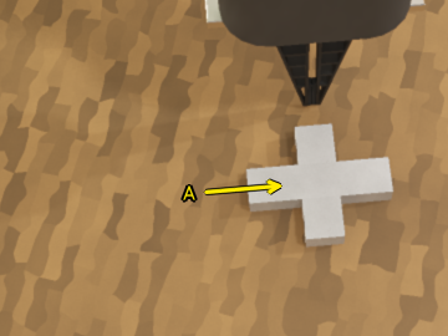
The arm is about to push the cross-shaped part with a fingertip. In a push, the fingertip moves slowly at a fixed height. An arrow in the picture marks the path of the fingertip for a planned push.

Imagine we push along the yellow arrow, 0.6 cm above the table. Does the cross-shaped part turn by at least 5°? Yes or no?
No

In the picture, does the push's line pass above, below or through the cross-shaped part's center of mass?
Through it

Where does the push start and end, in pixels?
From [206, 192] to [279, 185]
